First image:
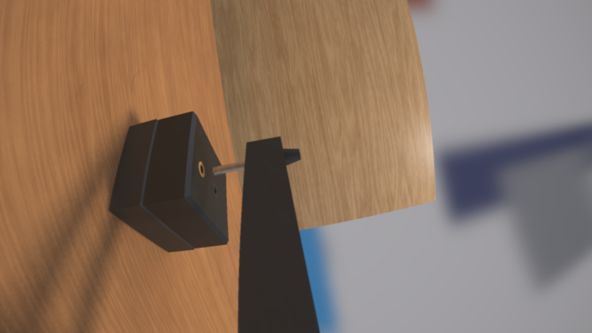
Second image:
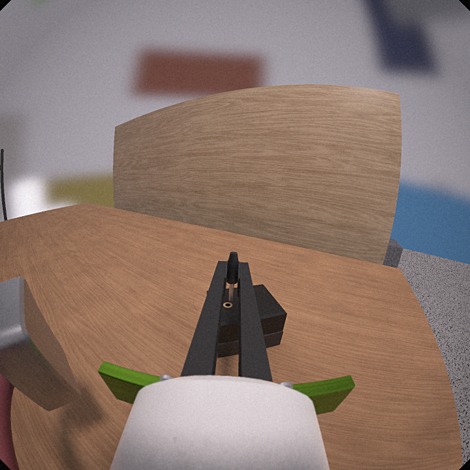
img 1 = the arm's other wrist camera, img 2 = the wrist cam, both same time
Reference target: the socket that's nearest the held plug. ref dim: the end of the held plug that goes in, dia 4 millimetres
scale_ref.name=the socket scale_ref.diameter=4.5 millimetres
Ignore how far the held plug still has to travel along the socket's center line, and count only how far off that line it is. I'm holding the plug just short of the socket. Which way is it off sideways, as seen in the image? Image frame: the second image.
Right.
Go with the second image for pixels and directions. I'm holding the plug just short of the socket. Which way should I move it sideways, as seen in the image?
Left.
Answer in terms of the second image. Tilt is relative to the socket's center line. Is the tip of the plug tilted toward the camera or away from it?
toward
